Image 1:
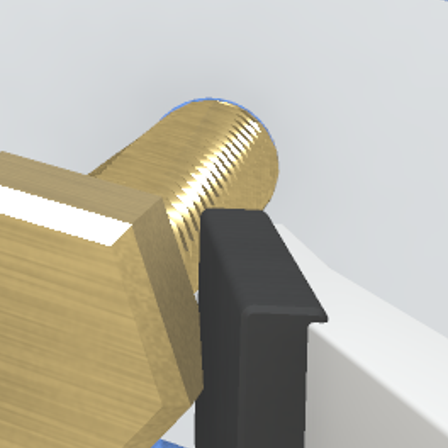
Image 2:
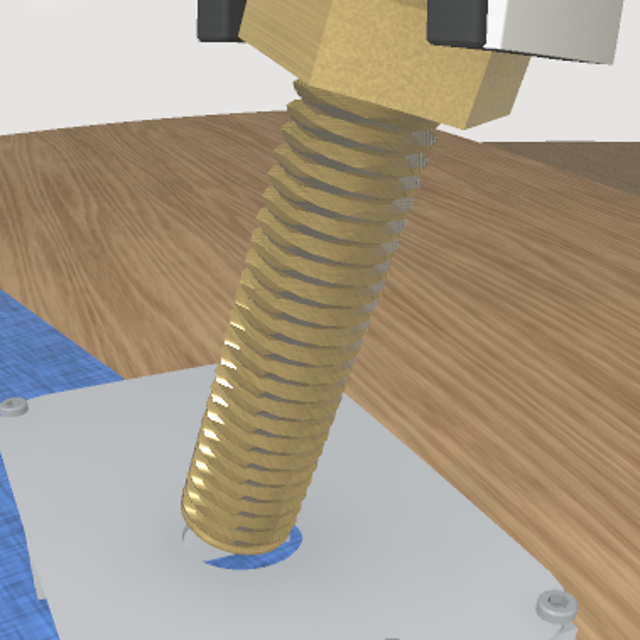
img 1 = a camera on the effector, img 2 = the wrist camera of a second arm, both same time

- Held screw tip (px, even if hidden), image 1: [215, 162]
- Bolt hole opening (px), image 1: [210, 165]
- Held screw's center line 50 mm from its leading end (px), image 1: [124, 247]
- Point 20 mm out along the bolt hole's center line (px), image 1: [221, 183]
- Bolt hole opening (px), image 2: [242, 534]
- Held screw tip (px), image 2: [235, 515]
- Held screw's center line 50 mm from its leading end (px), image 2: [319, 255]
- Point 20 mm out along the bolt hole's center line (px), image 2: [239, 430]
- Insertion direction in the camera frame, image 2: [0.03, 0.88, 0.47]
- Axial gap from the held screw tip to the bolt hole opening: 3.9 mm
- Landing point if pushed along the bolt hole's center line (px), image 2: [236, 535]
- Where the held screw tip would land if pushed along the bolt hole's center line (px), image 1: [213, 159]
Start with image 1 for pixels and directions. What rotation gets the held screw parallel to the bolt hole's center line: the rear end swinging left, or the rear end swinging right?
Right
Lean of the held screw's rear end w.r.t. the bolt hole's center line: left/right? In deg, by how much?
Left, 17°
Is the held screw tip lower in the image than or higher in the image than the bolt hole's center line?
Higher
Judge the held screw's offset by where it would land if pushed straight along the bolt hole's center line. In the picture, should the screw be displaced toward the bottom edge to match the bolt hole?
Yes
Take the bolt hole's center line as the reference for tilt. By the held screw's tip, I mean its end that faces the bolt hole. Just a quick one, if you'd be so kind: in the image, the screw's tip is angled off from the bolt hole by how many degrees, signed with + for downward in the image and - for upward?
-5°
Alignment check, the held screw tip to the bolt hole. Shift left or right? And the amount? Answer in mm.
Left, 0.5 mm
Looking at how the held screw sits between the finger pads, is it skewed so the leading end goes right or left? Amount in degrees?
Right, 19°
